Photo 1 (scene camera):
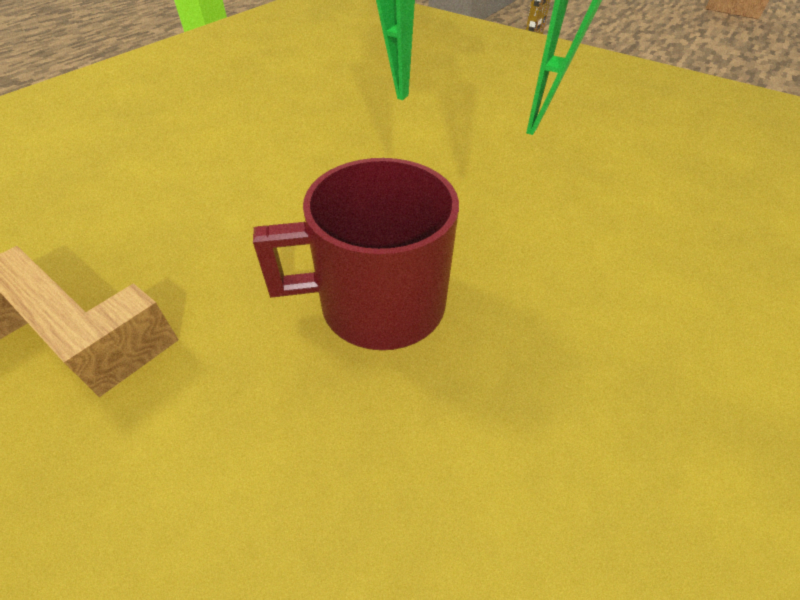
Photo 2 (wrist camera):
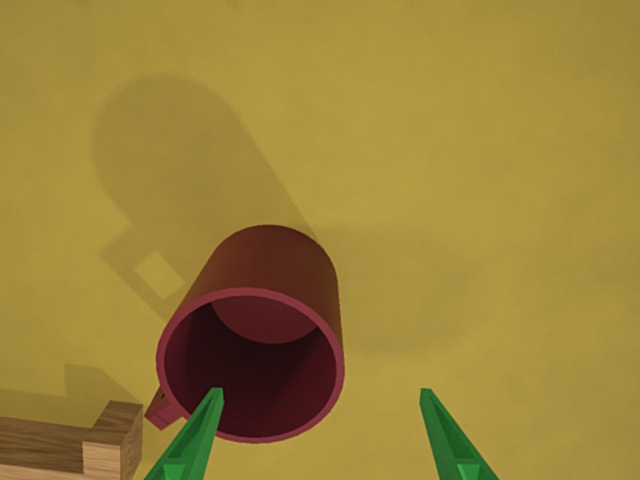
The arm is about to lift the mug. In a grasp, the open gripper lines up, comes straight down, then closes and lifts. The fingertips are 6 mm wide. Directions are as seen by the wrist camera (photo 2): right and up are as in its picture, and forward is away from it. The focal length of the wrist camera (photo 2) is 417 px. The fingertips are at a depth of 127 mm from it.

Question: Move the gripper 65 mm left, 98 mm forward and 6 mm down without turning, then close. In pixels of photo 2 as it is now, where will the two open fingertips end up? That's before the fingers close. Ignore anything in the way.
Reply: (146, 339) and (256, 339)

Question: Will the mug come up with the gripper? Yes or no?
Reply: Yes
